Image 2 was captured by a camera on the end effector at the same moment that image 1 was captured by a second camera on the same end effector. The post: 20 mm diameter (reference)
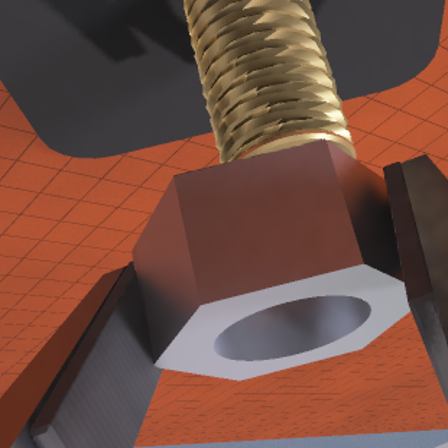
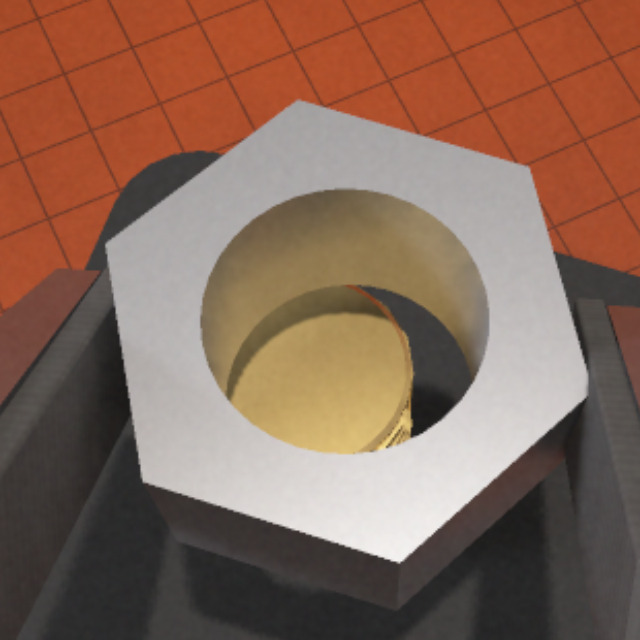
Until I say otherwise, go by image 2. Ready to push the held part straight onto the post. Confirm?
No. Move the held part 3.6 mm left and 5.7 mm away from the camera. Then slide it straight on.
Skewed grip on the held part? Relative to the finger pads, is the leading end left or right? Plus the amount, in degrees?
0 degrees
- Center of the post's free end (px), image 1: (293, 175)
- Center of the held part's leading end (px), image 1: (263, 216)
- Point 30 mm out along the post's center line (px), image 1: (347, 369)
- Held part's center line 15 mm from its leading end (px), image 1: (289, 316)
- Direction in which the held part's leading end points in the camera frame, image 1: [-0.25, -0.89, 0.38]
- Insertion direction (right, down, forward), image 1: [-0.25, -0.89, 0.38]
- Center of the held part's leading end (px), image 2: (350, 397)
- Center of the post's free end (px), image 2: (305, 369)
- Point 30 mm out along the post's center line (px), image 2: (283, 212)
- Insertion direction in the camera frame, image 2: [-0.04, 0.35, 0.94]
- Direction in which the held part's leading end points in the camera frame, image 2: [-0.04, 0.35, 0.94]
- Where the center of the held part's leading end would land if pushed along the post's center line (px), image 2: (351, 425)
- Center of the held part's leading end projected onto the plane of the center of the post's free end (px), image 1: (252, 171)
